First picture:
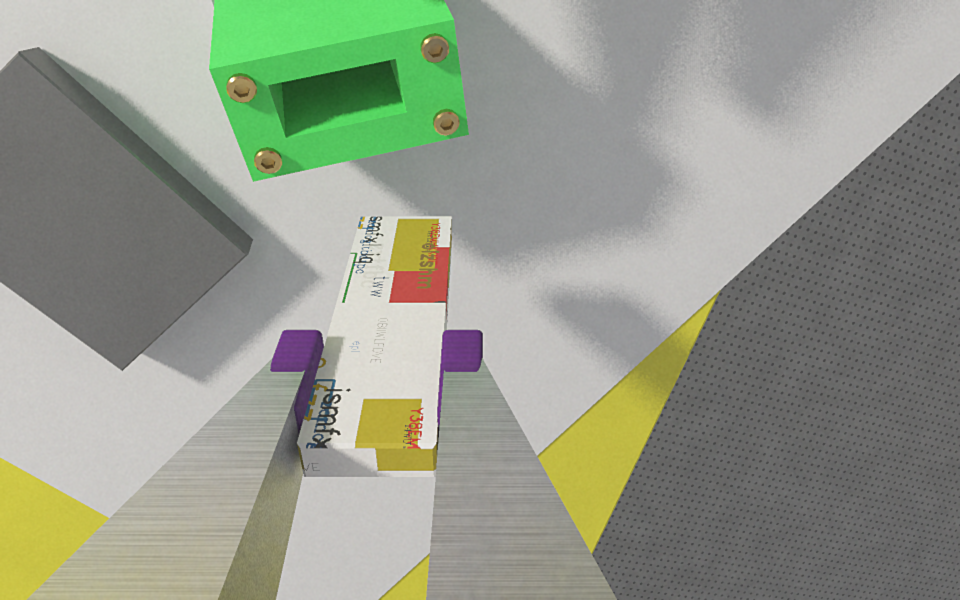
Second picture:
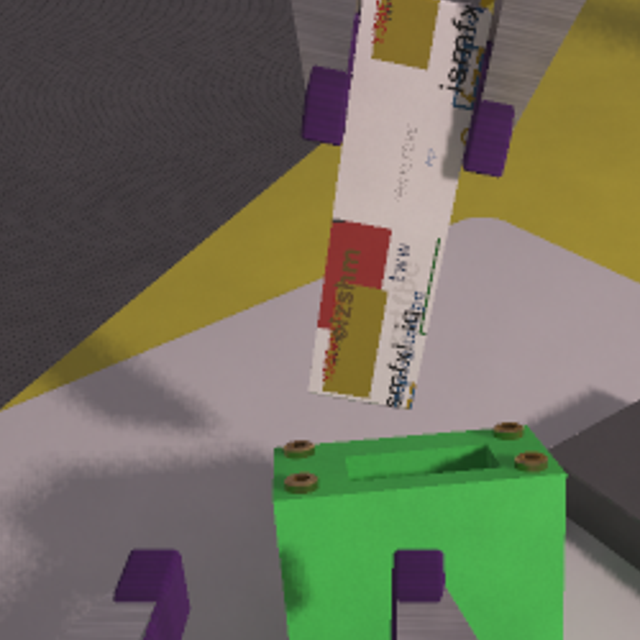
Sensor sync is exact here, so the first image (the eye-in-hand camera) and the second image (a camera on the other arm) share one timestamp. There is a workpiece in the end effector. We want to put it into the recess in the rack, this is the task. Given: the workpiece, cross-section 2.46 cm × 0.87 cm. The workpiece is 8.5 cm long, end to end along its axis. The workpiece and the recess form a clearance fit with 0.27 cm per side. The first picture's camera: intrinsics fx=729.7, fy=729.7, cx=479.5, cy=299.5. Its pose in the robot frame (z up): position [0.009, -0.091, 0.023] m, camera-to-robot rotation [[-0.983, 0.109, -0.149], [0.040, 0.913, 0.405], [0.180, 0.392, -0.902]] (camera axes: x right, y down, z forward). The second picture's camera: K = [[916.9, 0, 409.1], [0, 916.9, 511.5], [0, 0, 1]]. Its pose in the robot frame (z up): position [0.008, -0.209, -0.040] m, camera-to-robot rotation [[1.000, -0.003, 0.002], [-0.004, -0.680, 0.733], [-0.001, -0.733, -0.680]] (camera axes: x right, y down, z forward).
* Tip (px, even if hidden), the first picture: [407, 229]
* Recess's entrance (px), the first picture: [339, 99]
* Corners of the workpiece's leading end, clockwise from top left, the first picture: [363, 217], [449, 217], [449, 241], [366, 241]
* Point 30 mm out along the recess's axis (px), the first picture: [352, 166]
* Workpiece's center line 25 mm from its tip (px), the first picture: [398, 279]
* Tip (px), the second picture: [360, 395]
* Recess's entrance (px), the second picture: [421, 462]
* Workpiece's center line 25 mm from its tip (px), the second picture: [377, 295]
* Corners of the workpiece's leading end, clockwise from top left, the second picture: [313, 381], [408, 397], [408, 410], [310, 393]
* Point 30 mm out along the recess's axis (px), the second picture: [414, 314]
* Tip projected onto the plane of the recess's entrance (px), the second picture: [361, 408]
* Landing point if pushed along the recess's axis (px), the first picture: [405, 222]
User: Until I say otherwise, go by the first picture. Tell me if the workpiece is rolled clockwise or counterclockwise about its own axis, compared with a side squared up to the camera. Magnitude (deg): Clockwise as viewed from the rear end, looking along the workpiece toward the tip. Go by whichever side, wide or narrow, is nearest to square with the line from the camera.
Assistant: 11 deg counterclockwise
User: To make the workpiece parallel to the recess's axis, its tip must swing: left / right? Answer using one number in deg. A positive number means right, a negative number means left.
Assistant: -12
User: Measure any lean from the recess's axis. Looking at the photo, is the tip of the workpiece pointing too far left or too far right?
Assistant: It's pointing too far right.
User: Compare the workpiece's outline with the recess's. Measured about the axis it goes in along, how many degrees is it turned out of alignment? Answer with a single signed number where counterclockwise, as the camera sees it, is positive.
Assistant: -7 degrees
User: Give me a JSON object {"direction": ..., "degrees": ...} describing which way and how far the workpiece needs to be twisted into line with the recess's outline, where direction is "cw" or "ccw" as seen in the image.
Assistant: {"direction": "ccw", "degrees": 7}
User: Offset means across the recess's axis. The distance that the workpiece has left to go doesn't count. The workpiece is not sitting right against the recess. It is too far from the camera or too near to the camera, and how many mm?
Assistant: Too far from the camera, by 40.1 mm.
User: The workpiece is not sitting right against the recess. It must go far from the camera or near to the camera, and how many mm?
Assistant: Near to the camera, by 40.1 mm.
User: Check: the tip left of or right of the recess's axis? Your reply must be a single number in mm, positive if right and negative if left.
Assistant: 9.2
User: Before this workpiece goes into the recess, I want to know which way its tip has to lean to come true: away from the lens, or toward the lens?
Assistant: Toward the lens
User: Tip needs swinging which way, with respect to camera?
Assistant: Toward the camera.
